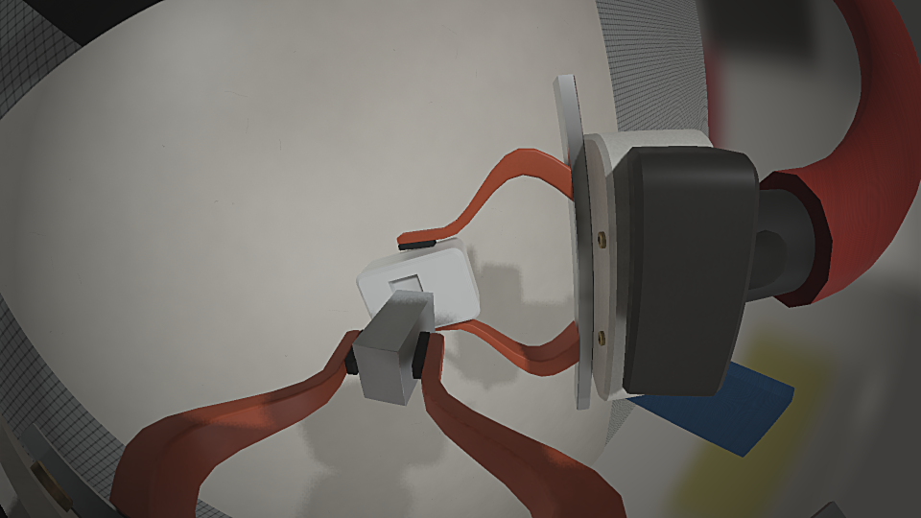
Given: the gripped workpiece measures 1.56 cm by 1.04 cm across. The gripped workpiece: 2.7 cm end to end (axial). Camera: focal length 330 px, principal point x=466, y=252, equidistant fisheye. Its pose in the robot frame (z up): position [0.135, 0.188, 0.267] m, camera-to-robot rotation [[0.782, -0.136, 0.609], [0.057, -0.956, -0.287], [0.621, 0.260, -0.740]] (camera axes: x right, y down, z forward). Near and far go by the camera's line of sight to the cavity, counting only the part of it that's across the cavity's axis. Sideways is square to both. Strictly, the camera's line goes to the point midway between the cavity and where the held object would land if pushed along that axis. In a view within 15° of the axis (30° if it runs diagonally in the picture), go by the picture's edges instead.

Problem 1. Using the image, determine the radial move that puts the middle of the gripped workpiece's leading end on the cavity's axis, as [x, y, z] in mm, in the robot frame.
[-4.5, -5.9, -3.6]
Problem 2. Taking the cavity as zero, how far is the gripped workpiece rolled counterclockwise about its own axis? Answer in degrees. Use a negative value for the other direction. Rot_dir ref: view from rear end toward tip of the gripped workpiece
-16
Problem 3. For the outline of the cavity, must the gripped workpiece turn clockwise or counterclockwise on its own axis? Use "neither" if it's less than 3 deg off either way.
counterclockwise
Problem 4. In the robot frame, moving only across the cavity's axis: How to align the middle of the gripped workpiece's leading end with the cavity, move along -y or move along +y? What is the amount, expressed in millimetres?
-y, 5.9 mm
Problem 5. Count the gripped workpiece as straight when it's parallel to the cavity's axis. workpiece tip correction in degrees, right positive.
-8
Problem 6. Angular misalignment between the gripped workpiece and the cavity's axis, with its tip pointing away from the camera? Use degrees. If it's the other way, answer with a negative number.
-6
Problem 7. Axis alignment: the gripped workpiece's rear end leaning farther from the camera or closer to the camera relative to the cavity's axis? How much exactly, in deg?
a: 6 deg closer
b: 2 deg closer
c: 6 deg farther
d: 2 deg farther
c
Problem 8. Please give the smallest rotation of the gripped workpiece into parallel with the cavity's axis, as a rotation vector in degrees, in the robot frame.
[-2, 9, -2]
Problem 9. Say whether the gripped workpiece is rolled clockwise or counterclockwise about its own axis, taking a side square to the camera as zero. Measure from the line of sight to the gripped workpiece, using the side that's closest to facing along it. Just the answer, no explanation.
counterclockwise
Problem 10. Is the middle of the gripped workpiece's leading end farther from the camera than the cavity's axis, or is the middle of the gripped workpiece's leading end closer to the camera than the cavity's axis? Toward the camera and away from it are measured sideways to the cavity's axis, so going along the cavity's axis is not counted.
closer
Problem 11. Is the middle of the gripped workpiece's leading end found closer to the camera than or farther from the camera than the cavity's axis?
closer
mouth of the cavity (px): x=410, y=298
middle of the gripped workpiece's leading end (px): x=416, y=315
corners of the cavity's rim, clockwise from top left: x=388, y=281, x=417, y=273, x=432, y=314, x=403, y=321
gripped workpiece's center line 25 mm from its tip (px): x=383, y=370
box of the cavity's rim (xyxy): [388, 273, 432, 321]
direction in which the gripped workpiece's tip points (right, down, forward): [0.17, -0.33, 0.93]
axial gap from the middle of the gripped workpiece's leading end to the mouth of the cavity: 23.4 mm
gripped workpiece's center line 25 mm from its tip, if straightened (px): x=400, y=368
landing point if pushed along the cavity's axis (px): x=426, y=284
